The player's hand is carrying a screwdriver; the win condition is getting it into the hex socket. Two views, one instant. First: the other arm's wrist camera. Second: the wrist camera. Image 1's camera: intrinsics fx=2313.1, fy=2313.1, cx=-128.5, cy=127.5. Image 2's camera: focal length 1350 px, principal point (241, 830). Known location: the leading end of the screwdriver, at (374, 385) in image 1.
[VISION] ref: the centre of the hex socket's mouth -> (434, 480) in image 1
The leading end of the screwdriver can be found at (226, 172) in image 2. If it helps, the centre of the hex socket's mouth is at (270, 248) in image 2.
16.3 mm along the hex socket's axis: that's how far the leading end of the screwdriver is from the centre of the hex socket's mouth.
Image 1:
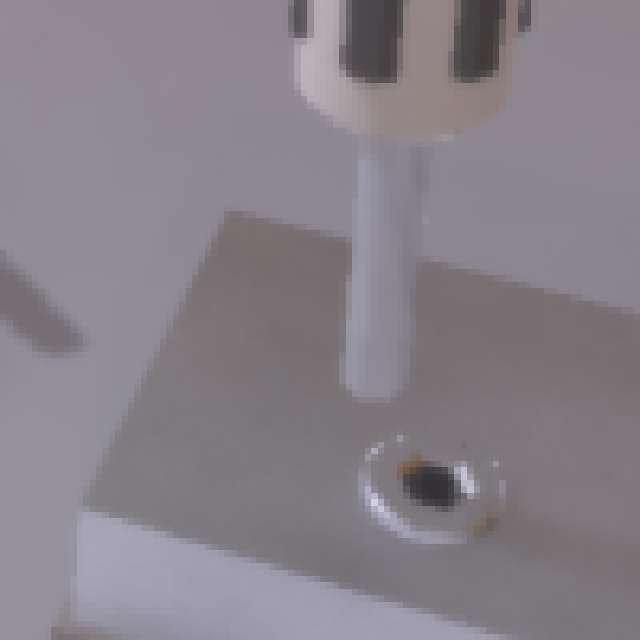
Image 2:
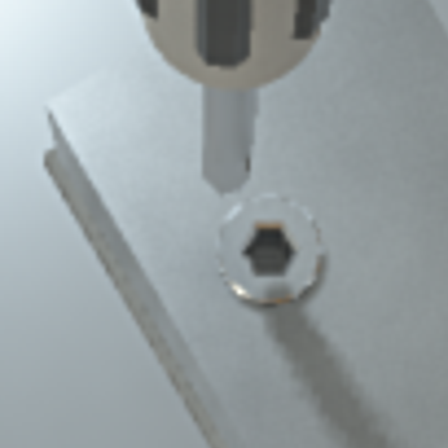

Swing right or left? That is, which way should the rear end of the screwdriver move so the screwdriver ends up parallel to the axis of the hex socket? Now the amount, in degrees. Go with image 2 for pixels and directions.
right, 1°
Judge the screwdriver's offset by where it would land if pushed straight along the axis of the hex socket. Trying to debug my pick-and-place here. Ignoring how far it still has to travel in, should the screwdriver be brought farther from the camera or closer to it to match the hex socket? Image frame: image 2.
Closer
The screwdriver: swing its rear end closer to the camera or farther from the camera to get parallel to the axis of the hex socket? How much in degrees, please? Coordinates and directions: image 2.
closer, 3°
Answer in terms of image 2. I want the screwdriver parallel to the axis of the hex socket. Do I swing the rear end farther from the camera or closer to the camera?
closer
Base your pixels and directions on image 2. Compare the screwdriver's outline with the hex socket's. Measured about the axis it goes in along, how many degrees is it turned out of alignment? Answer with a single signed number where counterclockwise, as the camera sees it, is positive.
+14 degrees
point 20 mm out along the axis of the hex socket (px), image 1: (457, 362)
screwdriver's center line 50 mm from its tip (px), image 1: (406, 35)
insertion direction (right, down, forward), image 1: [0.01, 0.80, 0.60]
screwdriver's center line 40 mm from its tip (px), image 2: (232, 18)
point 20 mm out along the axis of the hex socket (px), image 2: (277, 201)
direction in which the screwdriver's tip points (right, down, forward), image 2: [-0.03, 0.00, 1.00]
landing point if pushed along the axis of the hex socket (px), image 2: (224, 213)
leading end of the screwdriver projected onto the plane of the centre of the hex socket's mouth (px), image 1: (358, 480)
